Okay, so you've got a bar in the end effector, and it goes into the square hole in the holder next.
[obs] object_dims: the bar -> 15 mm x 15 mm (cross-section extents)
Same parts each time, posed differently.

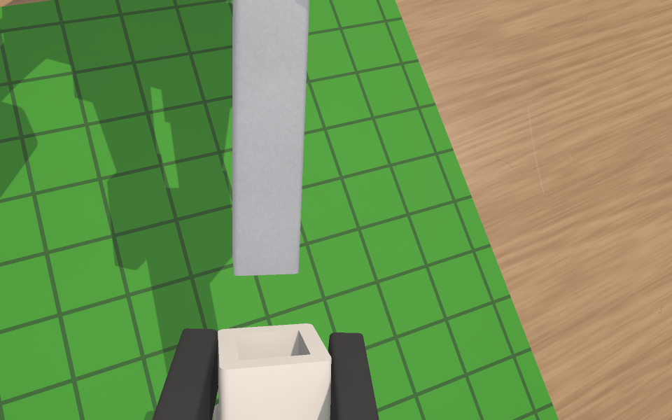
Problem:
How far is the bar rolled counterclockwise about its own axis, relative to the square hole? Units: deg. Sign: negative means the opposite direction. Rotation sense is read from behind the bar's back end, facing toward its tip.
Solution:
-0.7
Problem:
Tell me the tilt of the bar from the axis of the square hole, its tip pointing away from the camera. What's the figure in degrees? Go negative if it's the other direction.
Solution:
+9.0
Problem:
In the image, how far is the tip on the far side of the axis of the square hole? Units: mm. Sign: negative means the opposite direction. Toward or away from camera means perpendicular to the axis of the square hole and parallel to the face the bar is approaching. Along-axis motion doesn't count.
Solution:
0
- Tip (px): (264, 262)
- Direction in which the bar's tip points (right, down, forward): [-0.06, 0.96, 0.27]

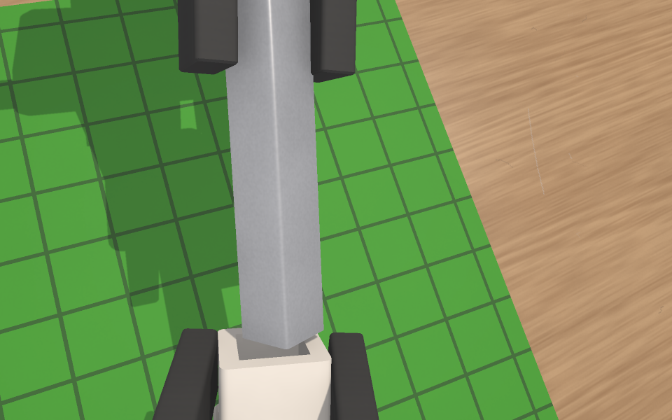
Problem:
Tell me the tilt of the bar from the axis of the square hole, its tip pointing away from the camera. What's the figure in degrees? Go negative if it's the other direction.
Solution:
+0.2
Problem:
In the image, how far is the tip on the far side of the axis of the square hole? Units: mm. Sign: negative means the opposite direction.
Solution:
0
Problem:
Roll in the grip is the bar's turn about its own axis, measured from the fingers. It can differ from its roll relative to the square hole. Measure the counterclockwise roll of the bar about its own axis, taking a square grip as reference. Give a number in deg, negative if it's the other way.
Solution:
+28.4
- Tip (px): (283, 333)
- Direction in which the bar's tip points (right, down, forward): [0.04, 0.99, 0.13]

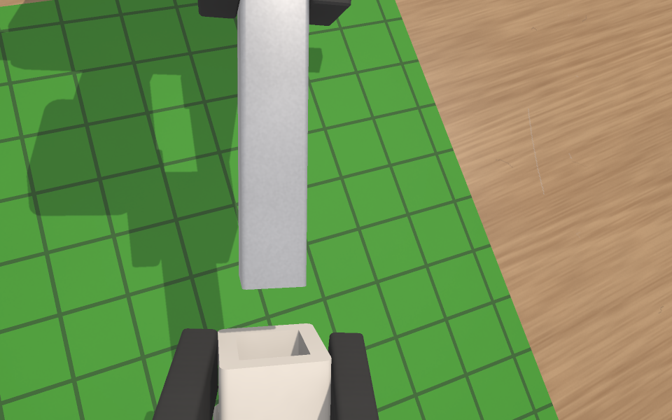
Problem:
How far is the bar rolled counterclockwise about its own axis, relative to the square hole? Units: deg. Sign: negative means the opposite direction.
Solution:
0.0
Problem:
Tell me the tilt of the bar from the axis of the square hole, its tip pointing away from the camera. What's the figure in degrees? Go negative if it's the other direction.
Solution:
0.0
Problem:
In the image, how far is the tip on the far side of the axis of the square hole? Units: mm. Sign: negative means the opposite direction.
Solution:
0
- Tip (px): (271, 279)
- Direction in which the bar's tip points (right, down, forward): [-0.02, 0.99, 0.12]

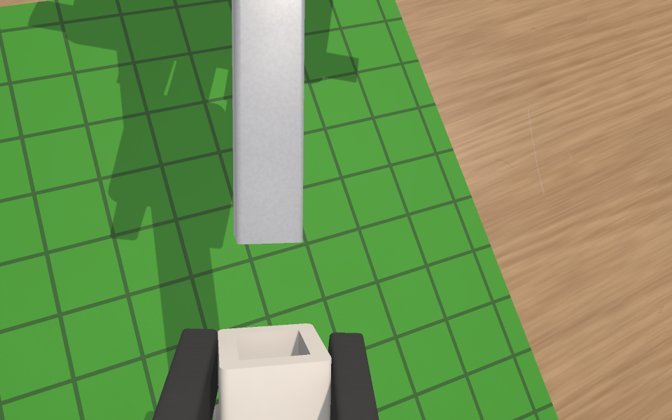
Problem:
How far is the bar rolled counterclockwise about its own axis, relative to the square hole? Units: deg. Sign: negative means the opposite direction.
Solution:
+0.6
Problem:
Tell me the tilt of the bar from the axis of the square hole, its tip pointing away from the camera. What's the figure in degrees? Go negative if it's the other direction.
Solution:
0.0
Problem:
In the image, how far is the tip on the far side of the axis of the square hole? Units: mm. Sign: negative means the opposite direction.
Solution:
-1
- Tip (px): (266, 237)
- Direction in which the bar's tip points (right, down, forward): [-0.02, 0.99, 0.12]

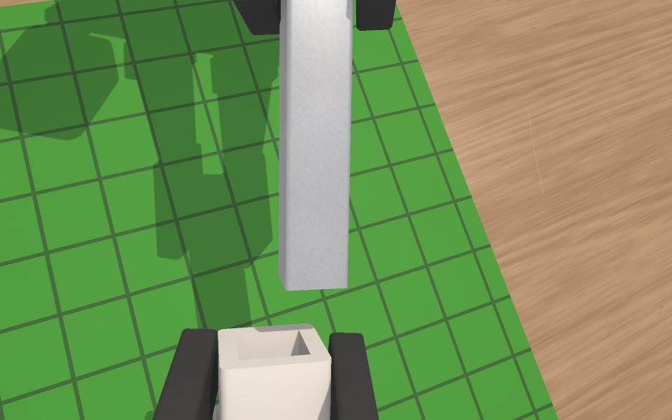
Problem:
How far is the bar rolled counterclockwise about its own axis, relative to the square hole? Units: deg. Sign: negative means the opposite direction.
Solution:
-0.8
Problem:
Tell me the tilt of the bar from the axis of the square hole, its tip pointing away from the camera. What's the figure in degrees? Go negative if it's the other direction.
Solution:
0.0
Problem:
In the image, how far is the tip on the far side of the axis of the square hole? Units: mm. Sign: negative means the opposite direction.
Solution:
+1
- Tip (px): (311, 281)
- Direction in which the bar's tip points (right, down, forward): [-0.02, 0.99, 0.12]

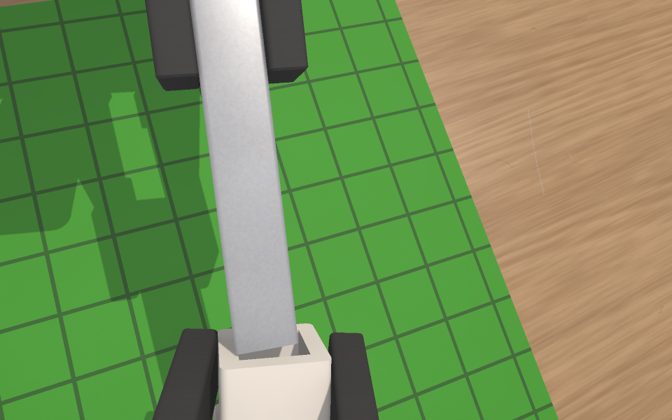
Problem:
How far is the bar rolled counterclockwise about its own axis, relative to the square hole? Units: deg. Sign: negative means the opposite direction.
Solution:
-0.6
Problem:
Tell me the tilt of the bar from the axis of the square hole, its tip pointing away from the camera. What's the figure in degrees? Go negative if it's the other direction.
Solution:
-1.3
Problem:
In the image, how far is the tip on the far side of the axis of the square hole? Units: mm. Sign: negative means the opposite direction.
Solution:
0
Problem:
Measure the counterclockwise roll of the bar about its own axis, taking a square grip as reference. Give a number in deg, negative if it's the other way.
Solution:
-0.6
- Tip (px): (264, 338)
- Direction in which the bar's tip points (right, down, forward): [0.10, 0.99, 0.12]

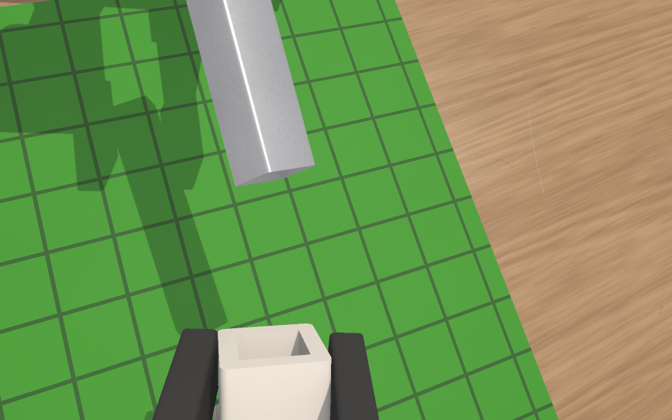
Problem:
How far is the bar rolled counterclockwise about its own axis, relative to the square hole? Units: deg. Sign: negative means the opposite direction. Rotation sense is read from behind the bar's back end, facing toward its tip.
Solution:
+30.2
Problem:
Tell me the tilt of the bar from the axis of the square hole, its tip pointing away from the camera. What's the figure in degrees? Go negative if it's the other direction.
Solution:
-10.1
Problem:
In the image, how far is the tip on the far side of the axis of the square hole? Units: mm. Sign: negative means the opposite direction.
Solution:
+2
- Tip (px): (275, 176)
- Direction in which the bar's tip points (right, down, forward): [0.26, 0.97, -0.02]
